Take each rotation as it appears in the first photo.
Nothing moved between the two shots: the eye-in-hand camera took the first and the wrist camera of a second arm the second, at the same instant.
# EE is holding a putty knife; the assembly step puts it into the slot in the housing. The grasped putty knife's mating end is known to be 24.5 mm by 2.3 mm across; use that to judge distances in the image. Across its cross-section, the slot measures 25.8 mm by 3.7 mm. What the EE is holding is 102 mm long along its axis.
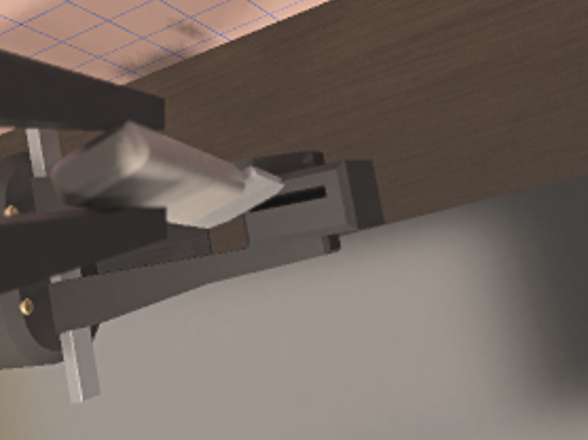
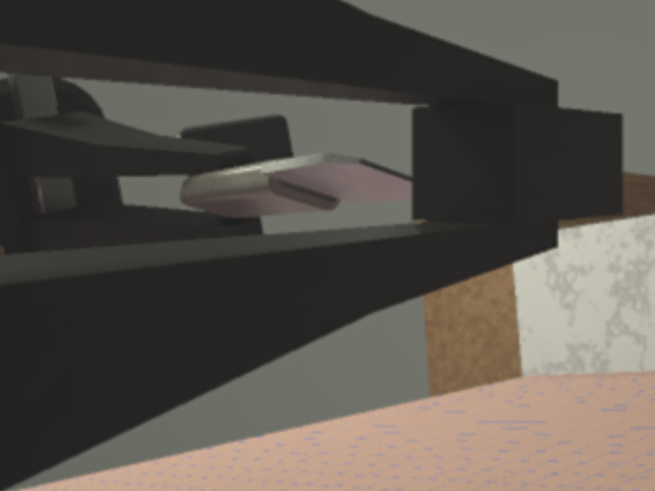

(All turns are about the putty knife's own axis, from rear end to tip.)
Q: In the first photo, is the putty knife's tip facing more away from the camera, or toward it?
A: Away

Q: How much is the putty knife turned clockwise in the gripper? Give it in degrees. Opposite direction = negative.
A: -29

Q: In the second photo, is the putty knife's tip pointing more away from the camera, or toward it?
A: Toward

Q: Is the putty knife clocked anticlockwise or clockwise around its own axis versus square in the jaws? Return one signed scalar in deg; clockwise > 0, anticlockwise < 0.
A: -29
